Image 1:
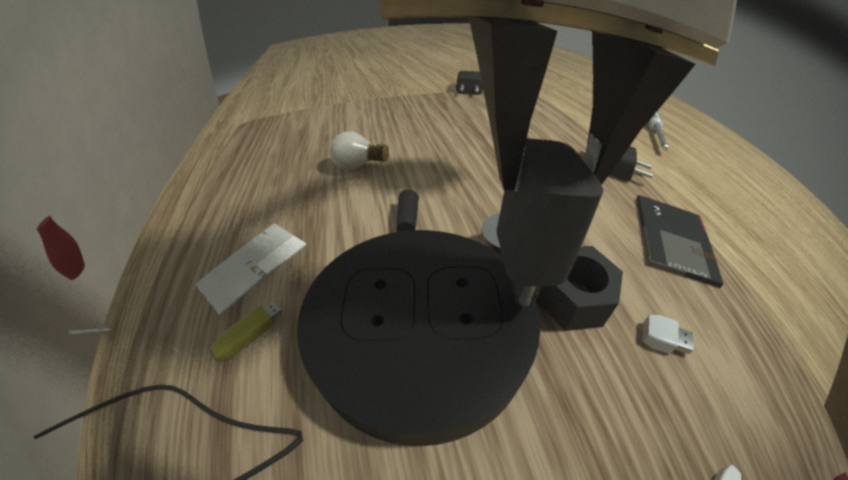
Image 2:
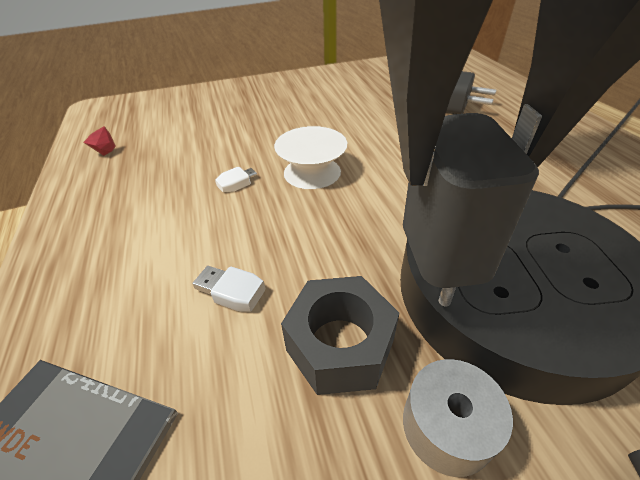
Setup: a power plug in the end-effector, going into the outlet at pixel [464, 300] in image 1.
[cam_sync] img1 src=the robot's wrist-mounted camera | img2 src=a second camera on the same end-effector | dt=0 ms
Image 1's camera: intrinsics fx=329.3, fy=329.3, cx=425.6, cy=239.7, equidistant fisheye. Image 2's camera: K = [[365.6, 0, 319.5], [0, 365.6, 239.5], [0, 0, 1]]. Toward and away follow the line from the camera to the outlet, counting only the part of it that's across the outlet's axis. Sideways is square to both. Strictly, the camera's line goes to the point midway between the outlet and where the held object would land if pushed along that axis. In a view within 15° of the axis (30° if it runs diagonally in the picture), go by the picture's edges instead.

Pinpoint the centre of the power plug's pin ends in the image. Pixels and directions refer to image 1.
(519, 285)

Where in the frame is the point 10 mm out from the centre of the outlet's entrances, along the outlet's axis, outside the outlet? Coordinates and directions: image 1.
(466, 284)

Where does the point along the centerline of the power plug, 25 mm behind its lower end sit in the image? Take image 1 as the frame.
(533, 242)

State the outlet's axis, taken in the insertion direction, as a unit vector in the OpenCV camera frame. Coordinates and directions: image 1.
[0.01, 0.73, 0.68]

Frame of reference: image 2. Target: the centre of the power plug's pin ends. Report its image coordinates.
(436, 281)

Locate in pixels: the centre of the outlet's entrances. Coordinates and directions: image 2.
(490, 273)

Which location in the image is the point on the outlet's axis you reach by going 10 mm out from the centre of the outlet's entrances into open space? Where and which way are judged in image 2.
(498, 256)

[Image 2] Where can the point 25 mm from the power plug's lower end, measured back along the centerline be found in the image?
(448, 235)

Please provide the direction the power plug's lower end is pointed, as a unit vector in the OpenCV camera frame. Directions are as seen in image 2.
[0.06, 0.70, 0.71]

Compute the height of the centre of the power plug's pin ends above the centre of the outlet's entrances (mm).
3

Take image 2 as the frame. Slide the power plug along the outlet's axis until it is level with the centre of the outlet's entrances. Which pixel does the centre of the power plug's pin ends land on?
(434, 287)

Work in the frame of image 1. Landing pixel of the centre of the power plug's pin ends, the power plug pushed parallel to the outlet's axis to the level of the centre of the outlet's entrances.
(518, 290)

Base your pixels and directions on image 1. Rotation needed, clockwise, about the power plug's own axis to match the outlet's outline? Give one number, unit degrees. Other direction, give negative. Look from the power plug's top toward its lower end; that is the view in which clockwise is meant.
0

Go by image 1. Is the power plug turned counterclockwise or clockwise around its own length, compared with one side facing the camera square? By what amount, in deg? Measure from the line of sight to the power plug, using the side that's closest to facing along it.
27 degrees counterclockwise

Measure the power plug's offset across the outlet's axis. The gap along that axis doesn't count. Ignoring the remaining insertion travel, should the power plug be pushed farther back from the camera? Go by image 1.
No.

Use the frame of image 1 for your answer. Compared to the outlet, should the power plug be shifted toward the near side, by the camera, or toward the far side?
Toward the near side, 12 mm.

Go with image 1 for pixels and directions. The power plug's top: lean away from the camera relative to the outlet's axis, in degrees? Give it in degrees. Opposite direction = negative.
1

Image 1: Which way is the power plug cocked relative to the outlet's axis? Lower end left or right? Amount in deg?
2 degrees left

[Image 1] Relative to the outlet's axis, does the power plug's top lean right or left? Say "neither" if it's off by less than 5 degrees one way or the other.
neither
